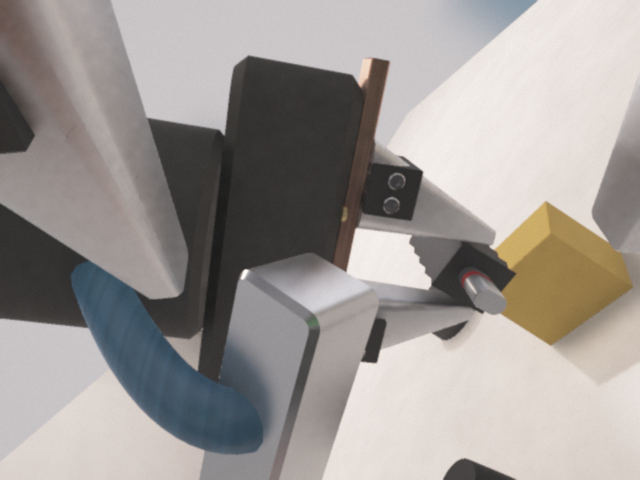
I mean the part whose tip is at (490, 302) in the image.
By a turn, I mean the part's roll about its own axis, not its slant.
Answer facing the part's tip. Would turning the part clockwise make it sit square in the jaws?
No
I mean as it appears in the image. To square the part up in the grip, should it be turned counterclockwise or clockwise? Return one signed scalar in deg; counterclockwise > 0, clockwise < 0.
22
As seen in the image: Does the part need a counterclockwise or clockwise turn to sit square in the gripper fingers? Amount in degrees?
Counterclockwise, 22°
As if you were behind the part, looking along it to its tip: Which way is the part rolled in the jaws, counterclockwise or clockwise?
Counterclockwise
